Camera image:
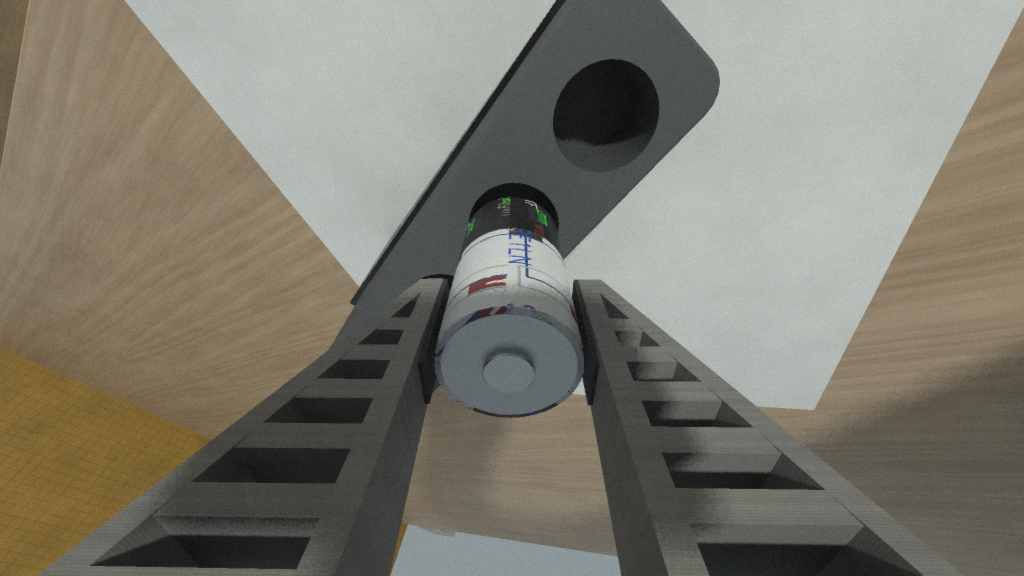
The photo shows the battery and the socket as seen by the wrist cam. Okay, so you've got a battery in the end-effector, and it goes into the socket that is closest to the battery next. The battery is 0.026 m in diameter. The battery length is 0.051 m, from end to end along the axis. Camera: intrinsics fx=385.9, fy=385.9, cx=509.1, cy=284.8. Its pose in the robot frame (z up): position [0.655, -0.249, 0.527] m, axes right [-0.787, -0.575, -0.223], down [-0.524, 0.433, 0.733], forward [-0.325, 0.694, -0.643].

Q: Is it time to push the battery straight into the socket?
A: Yes. It's lined up and straight, so slide it straight in.

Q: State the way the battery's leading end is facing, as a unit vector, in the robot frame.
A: [-0.01, 0.35, -0.94]

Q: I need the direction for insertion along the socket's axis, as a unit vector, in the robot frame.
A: [0.00, 0.35, -0.94]

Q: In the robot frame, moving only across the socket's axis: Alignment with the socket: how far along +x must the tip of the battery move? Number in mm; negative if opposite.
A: -0.2

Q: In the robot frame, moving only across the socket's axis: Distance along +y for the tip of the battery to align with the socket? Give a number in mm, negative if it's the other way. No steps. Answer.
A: -0.4

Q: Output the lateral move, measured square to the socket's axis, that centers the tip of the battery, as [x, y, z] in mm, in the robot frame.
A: [-0.2, -0.4, -0.1]

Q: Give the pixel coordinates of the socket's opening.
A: (513,227)

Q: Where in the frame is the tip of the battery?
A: (511,241)

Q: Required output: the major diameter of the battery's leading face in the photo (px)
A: 92 px

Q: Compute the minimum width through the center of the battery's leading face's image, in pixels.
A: 84 px

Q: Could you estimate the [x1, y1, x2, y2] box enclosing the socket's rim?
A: [468, 182, 558, 266]

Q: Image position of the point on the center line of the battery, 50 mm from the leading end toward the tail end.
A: (508,369)

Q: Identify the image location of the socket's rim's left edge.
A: (468,227)

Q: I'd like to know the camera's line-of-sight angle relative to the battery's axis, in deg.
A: 26 deg

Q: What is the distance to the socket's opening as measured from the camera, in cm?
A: 11.7 cm

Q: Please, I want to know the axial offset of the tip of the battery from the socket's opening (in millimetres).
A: 9.4 mm

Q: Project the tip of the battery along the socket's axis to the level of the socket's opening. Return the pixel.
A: (512,227)

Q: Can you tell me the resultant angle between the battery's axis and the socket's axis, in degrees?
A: 0 deg
